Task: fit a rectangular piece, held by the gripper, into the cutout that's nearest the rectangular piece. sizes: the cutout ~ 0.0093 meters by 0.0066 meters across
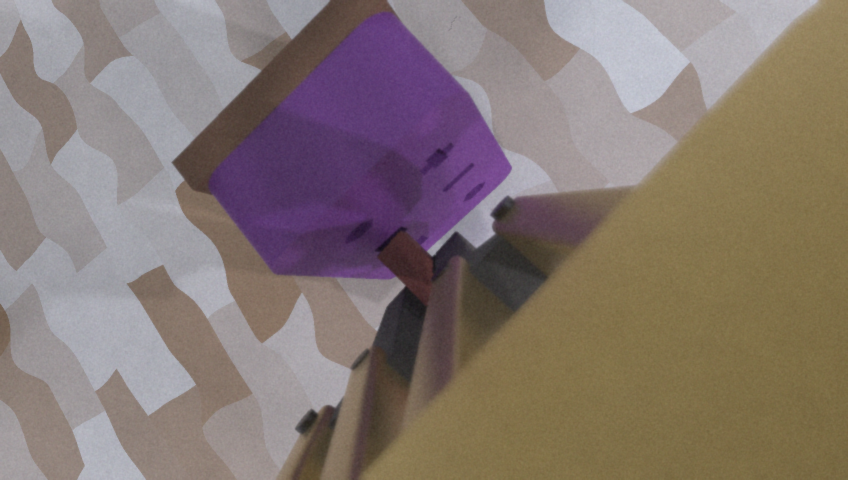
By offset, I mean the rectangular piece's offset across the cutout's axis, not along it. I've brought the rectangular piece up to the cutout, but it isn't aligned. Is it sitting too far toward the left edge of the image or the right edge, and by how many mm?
The left edge, 0.7 mm
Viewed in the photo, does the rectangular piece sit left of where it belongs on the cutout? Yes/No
Yes
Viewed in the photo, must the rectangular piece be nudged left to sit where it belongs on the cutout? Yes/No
No
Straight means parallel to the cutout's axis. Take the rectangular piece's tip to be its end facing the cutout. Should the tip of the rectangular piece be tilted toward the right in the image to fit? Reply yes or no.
yes
